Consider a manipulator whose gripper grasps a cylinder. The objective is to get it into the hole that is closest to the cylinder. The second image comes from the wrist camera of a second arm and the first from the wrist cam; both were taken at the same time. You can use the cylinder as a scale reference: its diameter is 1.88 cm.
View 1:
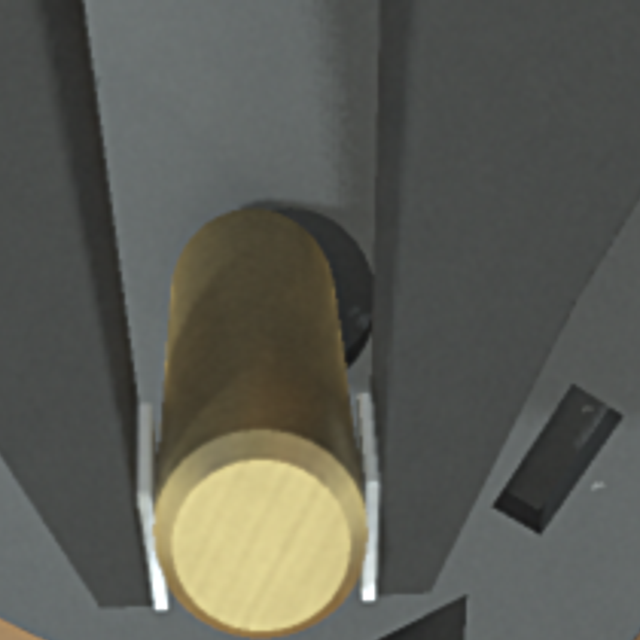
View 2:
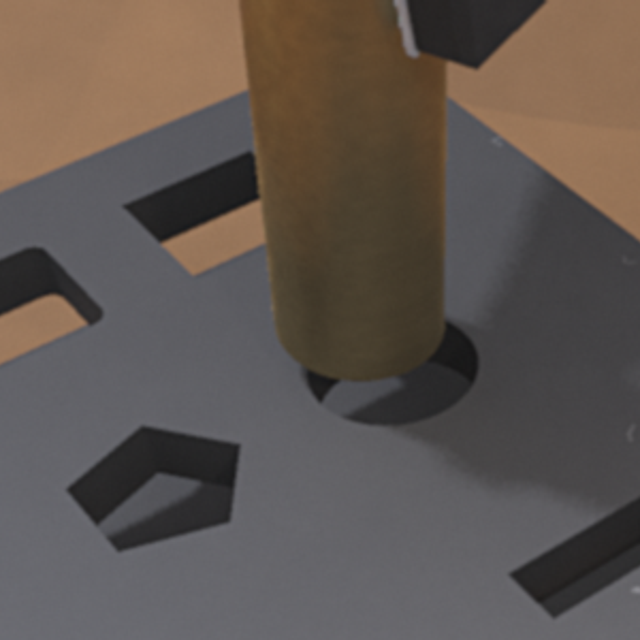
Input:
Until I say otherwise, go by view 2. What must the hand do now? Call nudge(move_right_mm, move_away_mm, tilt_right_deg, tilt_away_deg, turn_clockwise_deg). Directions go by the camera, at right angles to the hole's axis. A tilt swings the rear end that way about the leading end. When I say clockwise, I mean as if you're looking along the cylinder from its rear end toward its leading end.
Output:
nudge(3.0, -3.6, -5, 4, 0)
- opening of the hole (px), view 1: (293, 302)
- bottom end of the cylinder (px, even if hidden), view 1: (252, 296)
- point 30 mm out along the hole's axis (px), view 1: (269, 410)
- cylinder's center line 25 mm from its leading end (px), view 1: (255, 385)
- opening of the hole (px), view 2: (393, 366)
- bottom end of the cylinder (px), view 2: (360, 333)
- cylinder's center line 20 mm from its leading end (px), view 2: (353, 180)
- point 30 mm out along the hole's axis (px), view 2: (354, 119)
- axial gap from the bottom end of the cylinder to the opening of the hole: 2 mm
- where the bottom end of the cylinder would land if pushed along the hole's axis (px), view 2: (363, 349)
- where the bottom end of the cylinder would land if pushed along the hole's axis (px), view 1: (254, 289)
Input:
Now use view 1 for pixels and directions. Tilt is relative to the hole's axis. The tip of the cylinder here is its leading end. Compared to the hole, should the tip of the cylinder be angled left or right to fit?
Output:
Right.
